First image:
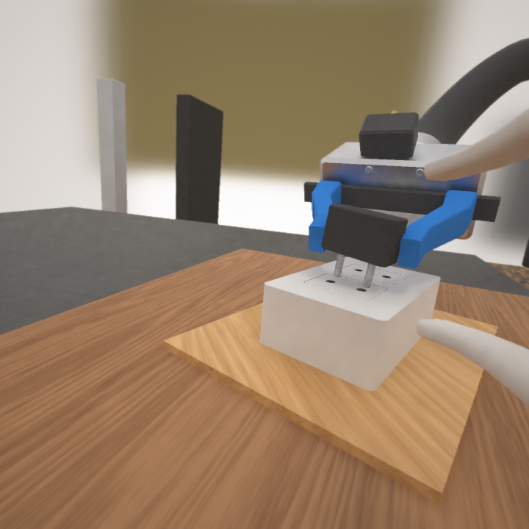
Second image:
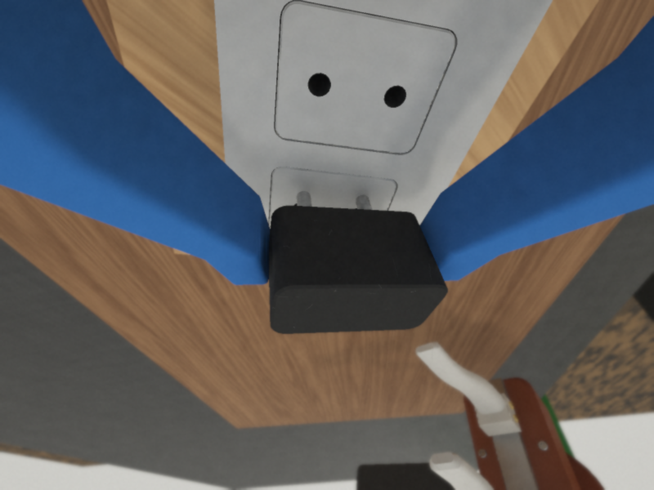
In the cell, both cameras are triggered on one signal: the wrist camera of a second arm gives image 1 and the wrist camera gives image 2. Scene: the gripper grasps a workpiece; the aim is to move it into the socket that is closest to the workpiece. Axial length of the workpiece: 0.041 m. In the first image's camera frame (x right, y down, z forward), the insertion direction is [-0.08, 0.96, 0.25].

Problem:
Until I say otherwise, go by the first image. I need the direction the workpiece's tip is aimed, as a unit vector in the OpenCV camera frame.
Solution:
[-0.15, 0.94, 0.31]

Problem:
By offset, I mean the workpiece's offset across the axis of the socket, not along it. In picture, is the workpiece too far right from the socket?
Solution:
Yes

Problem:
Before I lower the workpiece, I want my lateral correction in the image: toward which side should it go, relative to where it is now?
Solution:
The left.

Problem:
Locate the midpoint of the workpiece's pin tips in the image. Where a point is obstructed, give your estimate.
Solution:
[351, 281]

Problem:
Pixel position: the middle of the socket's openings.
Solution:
[345, 285]

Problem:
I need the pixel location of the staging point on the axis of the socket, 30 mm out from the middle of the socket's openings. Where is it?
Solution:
[353, 233]

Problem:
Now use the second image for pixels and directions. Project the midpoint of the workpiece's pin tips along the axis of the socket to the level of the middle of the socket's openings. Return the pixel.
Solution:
[332, 194]

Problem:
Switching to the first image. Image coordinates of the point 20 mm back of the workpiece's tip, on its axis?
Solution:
[359, 248]

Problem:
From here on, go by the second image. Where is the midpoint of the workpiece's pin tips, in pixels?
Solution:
[333, 197]

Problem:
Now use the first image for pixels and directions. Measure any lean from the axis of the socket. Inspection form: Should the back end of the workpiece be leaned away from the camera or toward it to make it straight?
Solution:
The back end should be leaned 2.0° away from the camera.

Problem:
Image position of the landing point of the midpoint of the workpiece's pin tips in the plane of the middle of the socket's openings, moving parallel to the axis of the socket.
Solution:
[350, 283]

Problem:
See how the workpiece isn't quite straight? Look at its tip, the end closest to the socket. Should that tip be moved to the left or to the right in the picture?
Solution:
Right

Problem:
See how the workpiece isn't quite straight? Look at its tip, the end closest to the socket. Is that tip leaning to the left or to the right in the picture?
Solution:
Left

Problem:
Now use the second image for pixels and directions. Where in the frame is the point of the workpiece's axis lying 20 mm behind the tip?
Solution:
[343, 245]

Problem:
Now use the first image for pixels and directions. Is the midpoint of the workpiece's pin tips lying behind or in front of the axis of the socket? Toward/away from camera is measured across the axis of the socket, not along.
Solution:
behind

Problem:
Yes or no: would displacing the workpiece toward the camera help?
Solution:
Yes

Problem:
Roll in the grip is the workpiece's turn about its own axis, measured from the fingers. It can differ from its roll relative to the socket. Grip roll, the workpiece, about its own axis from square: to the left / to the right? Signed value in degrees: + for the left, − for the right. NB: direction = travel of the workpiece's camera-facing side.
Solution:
10.2

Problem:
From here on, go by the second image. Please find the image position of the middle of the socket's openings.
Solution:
[329, 211]

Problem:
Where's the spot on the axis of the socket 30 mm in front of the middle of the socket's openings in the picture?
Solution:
[334, 286]

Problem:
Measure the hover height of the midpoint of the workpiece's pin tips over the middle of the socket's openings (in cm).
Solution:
0.12 cm

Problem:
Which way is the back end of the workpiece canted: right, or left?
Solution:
It's canted right.

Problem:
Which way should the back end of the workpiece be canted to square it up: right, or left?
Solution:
It should be canted left.

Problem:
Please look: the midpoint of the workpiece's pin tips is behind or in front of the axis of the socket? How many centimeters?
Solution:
in front, 0.70 cm
